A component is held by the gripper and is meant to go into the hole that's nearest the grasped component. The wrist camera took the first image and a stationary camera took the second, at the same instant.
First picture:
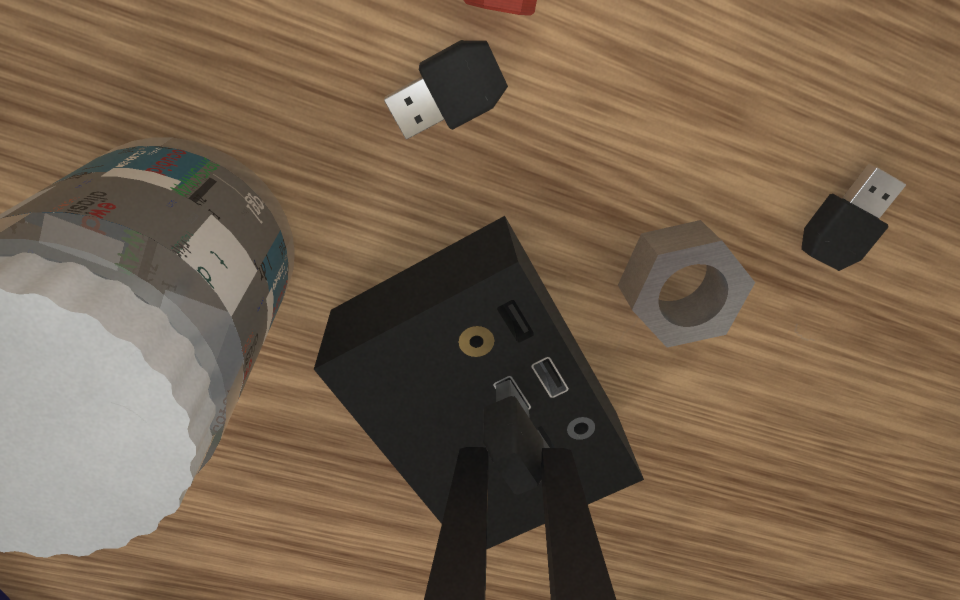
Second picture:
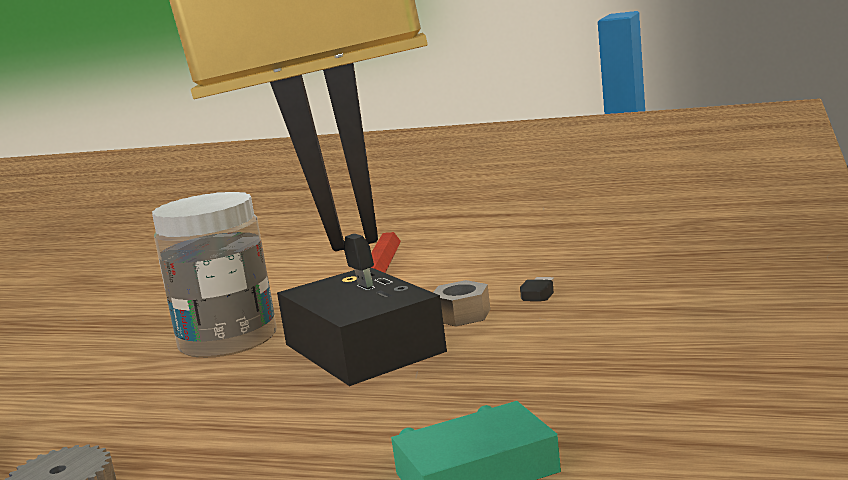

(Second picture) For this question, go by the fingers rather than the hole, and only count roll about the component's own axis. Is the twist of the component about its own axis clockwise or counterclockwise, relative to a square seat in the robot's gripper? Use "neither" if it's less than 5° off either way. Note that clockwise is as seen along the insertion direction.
counterclockwise
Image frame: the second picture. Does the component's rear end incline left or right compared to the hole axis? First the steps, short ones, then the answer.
Tip at x=365, y=285
30 mm back along its center line: x=354, y=237
If it were straight, that would be at x=358, y=236
The difference has a component of 4.4 px left
At about 1.72 px/mm, that's 4.4 / 1.72 = 2.6 mm
Its rear end leans asin(2.6 / 30) = 5° that way, so its tip points right
Final answer: left
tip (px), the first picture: x=512, y=397
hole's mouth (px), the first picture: x=512, y=396
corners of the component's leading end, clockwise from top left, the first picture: x=495, y=385, x=509, y=378, x=529, y=409, x=515, y=415
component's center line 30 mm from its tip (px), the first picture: x=515, y=472
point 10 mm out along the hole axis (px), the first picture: x=516, y=418
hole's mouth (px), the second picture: x=366, y=286
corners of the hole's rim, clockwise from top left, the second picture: x=357, y=285, x=364, y=283, x=374, y=287, x=367, y=289
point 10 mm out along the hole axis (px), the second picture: x=363, y=270
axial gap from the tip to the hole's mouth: 0.8 mm
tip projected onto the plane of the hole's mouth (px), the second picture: x=365, y=286
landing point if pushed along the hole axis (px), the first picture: x=512, y=395
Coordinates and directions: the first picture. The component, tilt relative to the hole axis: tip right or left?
right
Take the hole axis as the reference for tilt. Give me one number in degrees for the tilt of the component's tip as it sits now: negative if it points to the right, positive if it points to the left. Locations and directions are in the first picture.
-5°
